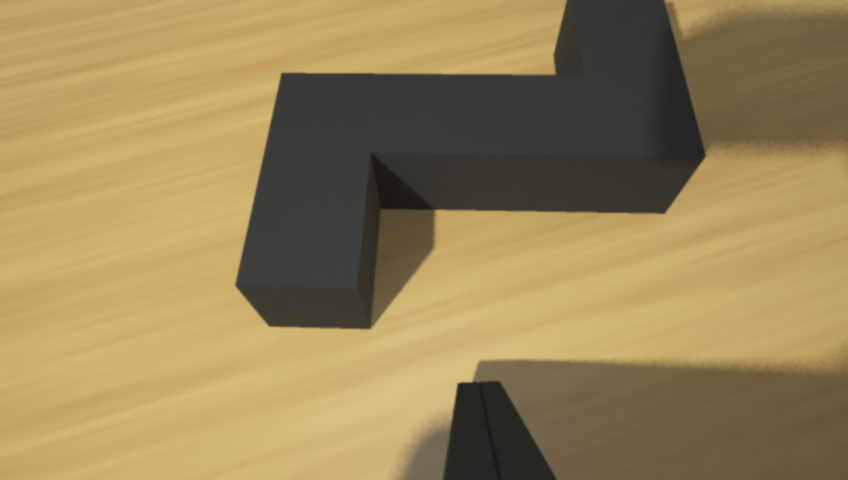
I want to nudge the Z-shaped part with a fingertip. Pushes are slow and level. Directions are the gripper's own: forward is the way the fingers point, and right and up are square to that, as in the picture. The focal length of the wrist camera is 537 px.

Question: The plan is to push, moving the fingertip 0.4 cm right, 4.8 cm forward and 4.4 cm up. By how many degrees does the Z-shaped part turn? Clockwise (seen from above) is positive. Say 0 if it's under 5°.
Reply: 0

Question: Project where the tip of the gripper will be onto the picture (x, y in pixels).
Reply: (476, 158)

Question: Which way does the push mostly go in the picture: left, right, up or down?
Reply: up

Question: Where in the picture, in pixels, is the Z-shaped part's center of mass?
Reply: (477, 144)

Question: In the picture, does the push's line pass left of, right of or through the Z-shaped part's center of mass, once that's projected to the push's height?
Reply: Through it
